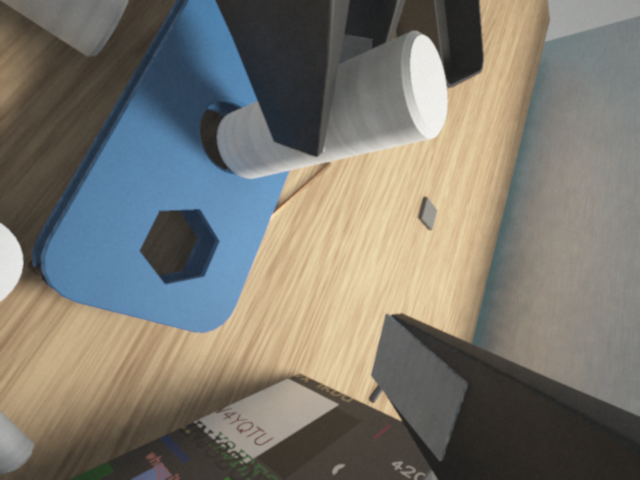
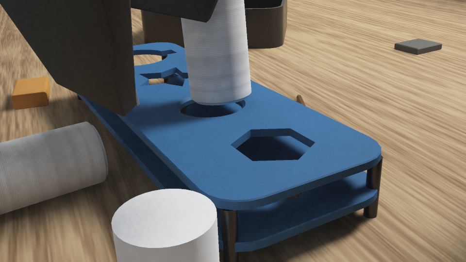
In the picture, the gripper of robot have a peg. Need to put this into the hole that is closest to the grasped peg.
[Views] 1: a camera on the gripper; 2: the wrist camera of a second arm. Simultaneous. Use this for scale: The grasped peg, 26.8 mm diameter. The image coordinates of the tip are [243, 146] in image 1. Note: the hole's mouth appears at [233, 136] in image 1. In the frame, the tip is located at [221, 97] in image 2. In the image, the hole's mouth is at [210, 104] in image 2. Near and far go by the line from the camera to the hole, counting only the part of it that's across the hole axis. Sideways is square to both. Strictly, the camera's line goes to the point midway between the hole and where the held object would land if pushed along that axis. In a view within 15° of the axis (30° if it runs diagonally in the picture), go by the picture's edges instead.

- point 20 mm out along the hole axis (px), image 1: [264, 129]
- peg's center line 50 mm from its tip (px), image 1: [340, 114]
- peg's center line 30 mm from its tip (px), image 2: [214, 28]
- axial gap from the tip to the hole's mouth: 3.0 mm
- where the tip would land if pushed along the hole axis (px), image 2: [221, 103]
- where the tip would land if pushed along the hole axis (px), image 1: [239, 147]
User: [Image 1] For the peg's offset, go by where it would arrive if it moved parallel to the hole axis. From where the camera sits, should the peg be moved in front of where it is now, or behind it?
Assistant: in front
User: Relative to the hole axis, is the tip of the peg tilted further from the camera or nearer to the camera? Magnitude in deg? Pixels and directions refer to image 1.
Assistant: nearer, 3°
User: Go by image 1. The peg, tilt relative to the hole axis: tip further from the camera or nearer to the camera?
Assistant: nearer
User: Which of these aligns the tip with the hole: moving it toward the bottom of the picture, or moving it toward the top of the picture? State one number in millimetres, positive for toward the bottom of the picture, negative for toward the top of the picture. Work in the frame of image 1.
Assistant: -4.6
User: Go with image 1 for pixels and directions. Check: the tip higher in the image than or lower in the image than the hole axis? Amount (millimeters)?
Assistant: lower, 4.6 mm
